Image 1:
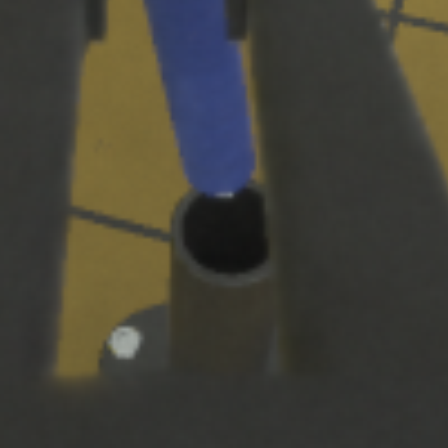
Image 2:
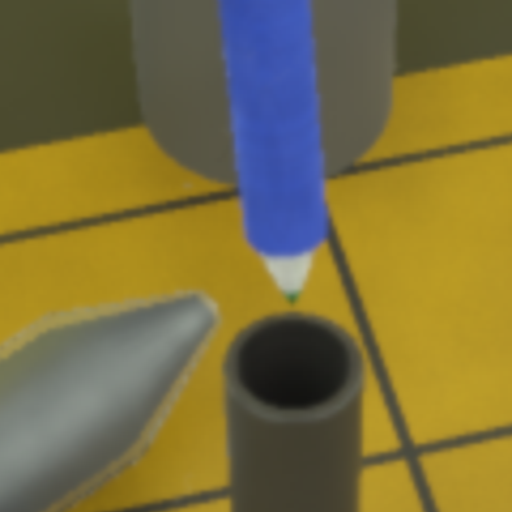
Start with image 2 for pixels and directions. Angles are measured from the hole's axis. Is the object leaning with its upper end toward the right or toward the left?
Its upper end is leaning toward the left.
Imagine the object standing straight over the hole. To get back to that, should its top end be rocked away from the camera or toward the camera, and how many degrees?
Toward the camera, 5 degrees.
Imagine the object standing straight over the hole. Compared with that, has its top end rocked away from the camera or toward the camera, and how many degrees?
Away from the camera, 5 degrees.
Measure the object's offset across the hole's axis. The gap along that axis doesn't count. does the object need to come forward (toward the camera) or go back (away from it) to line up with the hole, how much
forward, 1.1 mm
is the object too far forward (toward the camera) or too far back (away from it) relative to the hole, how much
too far back, 1.1 mm
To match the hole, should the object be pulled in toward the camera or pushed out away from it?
Pulled in
